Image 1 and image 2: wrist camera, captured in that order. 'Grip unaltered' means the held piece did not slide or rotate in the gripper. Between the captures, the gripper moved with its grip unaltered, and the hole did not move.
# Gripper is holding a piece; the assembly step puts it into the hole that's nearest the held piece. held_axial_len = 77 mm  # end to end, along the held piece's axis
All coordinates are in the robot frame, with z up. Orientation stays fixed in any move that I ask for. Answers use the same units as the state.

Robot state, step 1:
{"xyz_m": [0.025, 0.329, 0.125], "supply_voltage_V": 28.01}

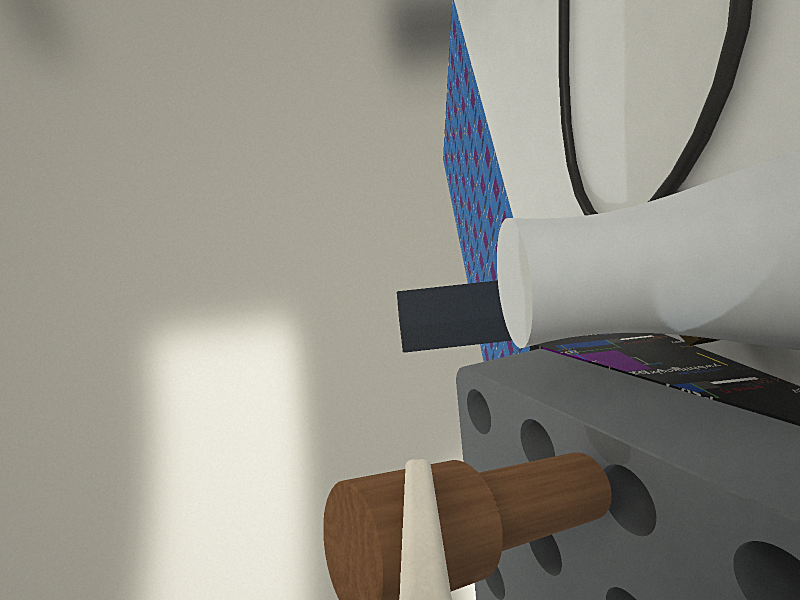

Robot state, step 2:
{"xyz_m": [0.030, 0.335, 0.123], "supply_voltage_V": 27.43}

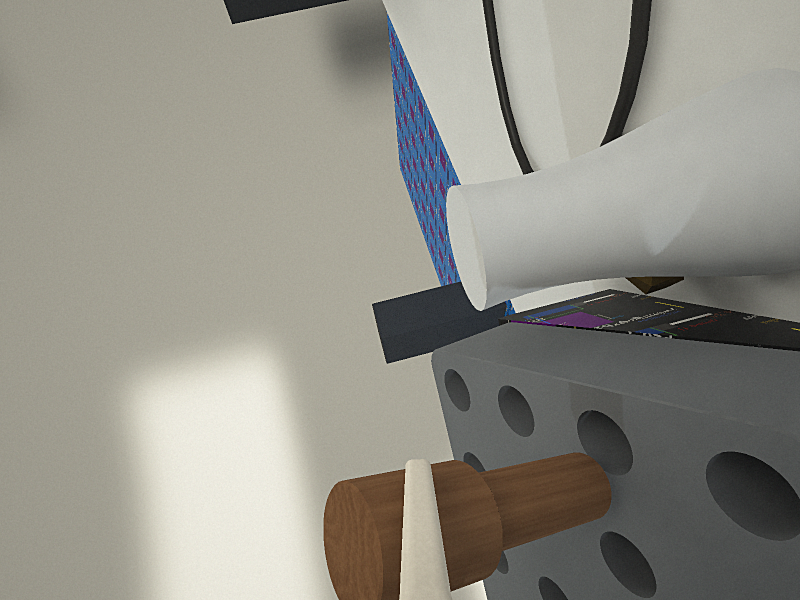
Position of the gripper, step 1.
[0.025, 0.329, 0.125]
